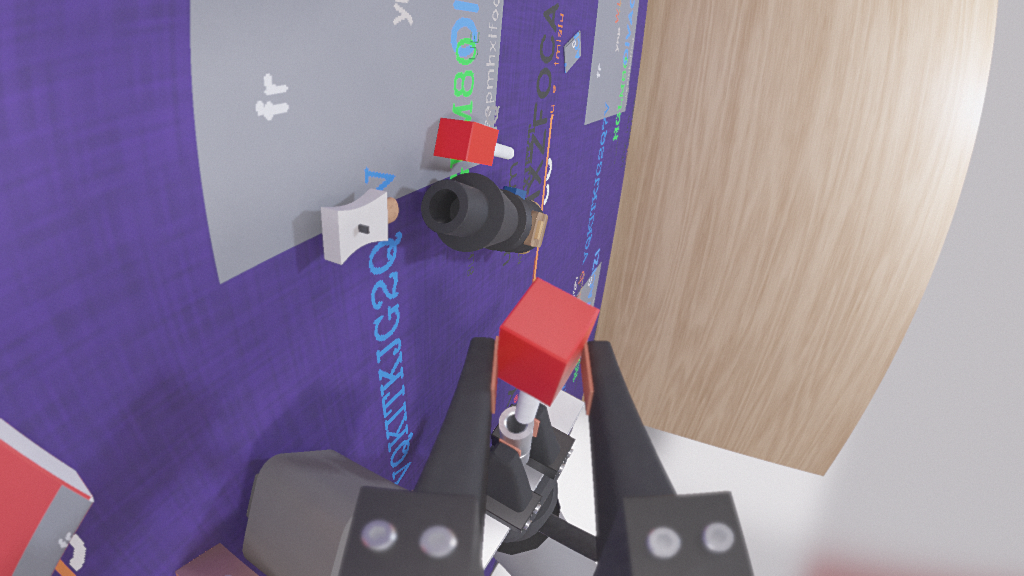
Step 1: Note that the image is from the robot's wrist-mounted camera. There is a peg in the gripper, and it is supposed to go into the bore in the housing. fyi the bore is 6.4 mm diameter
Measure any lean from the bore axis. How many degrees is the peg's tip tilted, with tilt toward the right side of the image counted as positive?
-4°
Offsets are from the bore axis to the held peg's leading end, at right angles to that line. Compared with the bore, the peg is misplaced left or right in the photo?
Right
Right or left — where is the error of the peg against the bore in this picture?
Right
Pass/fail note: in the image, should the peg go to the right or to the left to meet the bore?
To the left
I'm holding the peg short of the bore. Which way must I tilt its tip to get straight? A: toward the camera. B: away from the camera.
B
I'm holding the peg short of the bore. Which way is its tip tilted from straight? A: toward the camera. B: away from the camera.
A
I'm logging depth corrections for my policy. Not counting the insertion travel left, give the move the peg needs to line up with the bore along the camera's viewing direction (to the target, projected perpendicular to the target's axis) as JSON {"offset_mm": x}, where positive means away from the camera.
{"offset_mm": -2}
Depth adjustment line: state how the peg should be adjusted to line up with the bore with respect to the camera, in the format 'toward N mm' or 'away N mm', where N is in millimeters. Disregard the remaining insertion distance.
toward 2 mm
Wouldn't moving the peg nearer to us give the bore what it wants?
Yes
